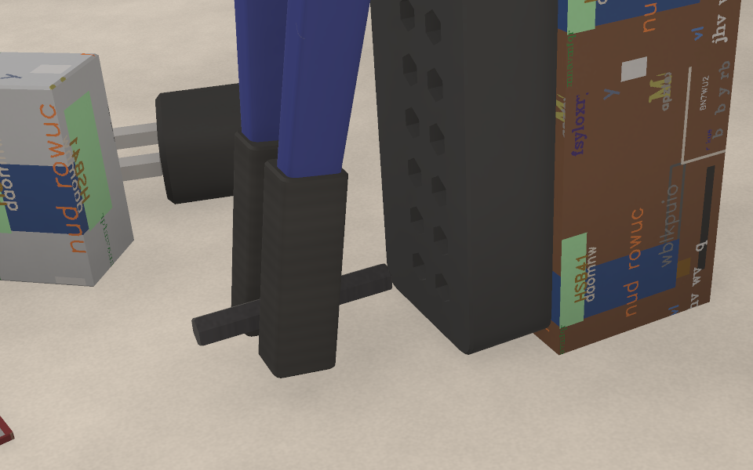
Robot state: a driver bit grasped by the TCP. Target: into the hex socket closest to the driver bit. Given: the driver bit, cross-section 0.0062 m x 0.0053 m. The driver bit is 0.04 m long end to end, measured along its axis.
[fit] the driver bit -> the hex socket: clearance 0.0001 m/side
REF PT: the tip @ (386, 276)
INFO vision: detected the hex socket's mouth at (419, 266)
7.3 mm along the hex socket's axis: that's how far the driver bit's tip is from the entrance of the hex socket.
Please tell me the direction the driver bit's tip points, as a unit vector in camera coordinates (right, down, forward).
[0.90, -0.25, 0.36]

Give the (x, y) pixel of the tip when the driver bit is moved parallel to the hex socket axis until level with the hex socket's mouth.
(419, 266)

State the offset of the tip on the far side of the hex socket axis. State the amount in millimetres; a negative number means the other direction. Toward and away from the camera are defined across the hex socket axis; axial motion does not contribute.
0
